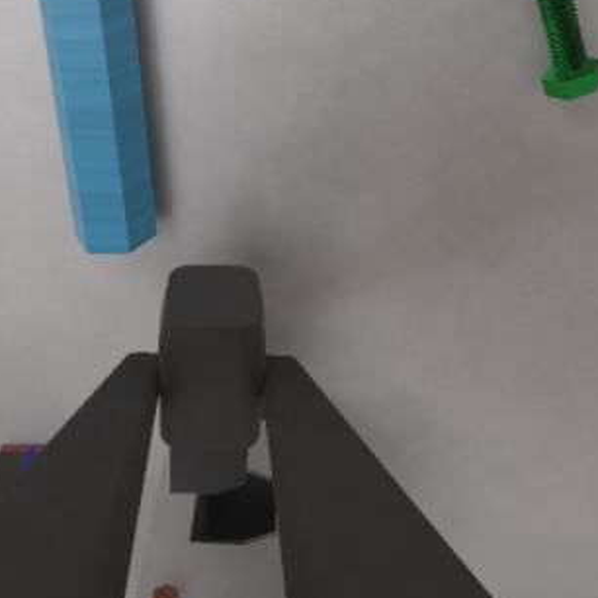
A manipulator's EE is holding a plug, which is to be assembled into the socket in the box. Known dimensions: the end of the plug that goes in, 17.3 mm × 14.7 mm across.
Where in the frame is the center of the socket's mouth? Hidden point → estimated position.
[238, 504]
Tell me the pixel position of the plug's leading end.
[209, 460]
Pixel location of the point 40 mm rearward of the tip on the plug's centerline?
[213, 302]
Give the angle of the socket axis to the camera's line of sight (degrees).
43°
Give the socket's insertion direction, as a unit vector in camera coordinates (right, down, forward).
[0.02, 0.89, 0.46]
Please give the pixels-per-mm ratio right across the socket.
5.0
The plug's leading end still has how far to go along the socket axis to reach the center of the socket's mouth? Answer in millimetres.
7.8 mm
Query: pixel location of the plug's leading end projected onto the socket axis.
[237, 475]
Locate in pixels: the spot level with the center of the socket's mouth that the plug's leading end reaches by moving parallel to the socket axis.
[210, 489]
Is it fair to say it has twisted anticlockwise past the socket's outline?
Yes
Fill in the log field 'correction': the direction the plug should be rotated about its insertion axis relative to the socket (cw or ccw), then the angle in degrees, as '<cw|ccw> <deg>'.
cw 5
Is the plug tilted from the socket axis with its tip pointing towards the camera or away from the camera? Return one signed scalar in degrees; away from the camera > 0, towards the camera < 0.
4
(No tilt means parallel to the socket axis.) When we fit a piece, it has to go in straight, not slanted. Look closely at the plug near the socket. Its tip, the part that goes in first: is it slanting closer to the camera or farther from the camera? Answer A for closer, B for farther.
B
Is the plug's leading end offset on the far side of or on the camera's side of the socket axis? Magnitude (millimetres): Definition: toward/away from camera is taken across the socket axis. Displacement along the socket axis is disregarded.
Far side, 4.5 mm
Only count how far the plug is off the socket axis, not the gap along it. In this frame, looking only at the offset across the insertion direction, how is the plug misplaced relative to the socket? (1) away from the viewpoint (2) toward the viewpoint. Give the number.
1
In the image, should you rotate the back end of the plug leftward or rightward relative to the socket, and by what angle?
Leftward, 3°
